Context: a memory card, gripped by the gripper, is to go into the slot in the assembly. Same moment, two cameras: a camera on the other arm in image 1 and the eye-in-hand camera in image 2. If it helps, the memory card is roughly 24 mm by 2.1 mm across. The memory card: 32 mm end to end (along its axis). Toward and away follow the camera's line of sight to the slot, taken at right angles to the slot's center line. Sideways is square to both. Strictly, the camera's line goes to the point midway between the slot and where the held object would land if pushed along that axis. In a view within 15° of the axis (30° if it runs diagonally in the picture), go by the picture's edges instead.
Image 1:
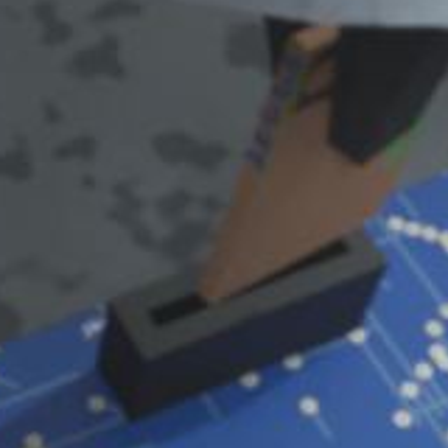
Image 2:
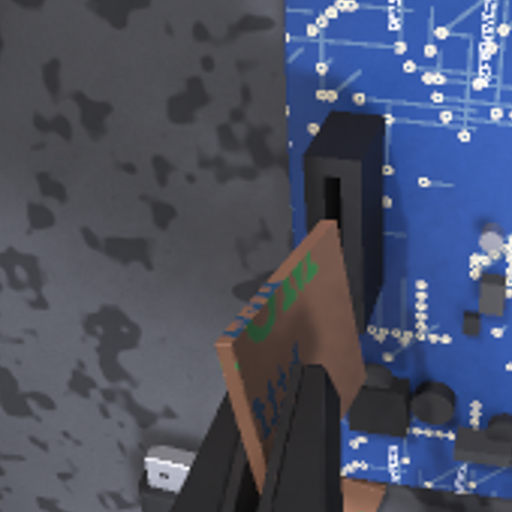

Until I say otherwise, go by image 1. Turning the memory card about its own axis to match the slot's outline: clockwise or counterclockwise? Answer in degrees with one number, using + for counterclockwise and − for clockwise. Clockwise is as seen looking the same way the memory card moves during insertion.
-11

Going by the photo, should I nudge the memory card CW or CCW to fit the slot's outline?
Nudge it 11° CW.
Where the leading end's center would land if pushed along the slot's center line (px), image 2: (363, 255)

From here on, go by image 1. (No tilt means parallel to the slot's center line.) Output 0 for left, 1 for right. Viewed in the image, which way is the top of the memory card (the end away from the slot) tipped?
1

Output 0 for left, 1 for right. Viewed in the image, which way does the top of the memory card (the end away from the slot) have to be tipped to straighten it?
0

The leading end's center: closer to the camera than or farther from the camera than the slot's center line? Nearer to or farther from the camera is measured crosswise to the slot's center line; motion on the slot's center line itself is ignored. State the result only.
Closer

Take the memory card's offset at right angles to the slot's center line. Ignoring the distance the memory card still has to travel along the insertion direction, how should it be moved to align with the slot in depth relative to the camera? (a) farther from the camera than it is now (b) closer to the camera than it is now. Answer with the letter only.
a
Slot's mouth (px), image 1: (250, 280)
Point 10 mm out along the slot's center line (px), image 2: (315, 291)
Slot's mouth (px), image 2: (334, 249)
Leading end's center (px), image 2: (344, 300)
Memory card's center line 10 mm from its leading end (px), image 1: (319, 182)
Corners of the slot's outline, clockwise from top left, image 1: (145, 311), (340, 234), (352, 251), (156, 328)

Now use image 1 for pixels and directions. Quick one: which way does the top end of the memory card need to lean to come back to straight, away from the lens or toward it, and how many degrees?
Toward the lens, 10°

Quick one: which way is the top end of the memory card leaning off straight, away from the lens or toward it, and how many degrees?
Away from the lens, 10°
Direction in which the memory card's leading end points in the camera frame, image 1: [-0.11, 0.63, 0.77]
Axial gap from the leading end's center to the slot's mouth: 10.9 mm
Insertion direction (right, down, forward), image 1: [-0.01, 0.52, 0.85]
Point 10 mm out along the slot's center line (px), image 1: (268, 225)
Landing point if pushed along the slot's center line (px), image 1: (268, 312)
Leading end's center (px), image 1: (289, 253)

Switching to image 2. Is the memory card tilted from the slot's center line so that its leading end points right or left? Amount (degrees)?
8° right

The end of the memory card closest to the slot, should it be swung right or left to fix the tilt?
It should be swung left.
